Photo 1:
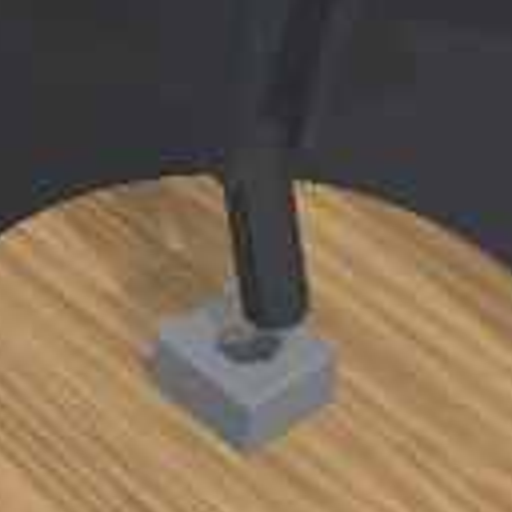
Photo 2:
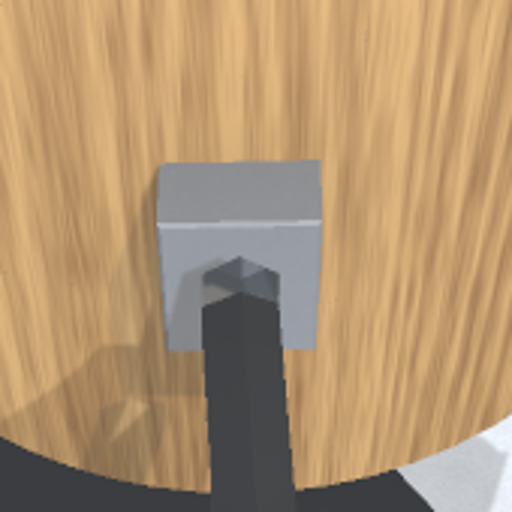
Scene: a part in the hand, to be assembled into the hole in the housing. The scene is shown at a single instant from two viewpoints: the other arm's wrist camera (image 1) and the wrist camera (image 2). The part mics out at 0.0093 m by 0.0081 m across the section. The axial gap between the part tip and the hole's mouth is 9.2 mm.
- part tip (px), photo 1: (277, 312)
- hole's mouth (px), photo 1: (246, 341)
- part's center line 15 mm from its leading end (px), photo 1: (264, 223)
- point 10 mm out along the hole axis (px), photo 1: (251, 288)
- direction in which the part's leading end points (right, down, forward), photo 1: [0.20, 0.85, 0.49]
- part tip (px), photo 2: (239, 316)
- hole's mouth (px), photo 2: (240, 292)
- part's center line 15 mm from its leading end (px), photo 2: (248, 441)
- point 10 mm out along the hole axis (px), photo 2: (239, 357)
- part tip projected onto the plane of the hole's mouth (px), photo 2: (239, 255)
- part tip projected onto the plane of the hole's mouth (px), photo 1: (272, 361)
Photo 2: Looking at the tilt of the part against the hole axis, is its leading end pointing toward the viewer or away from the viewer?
toward
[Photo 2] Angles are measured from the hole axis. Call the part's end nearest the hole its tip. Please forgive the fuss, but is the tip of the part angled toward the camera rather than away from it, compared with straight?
Yes
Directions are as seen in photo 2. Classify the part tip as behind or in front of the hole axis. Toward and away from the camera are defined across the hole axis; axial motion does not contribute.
in front
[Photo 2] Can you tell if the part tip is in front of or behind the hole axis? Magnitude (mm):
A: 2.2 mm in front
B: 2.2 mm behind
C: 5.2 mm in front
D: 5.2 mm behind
C
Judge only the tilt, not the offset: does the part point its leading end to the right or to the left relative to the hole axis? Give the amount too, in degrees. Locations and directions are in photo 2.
left, 4°
